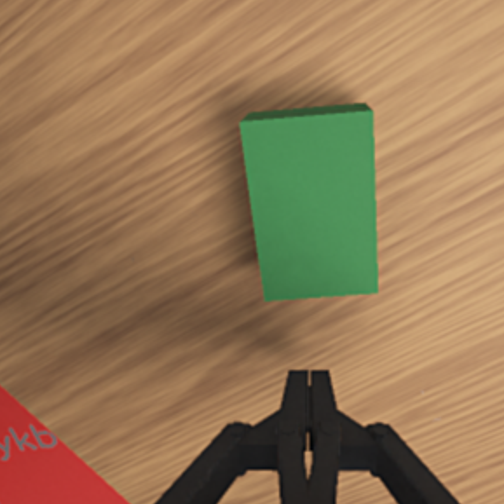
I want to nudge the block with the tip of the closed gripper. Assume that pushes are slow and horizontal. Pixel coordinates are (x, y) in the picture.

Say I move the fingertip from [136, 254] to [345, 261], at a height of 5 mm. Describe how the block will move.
It slides, and turns counterclockwise by about 50° (seen from above).
